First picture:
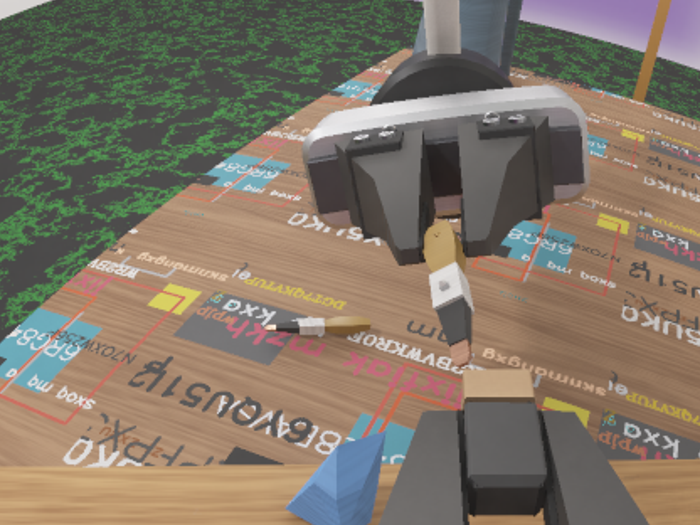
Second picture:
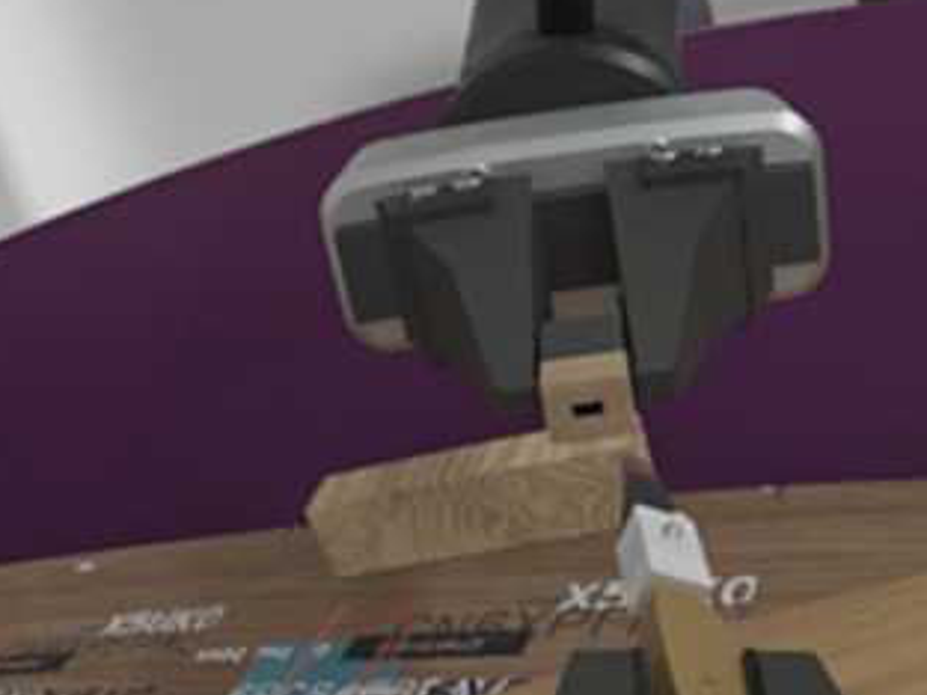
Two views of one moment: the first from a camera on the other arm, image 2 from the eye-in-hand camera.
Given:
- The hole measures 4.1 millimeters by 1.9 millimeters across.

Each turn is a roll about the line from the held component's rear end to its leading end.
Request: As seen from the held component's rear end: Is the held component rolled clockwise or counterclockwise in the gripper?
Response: Clockwise

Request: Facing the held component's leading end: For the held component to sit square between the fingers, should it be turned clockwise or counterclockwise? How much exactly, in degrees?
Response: 20 degrees clockwise
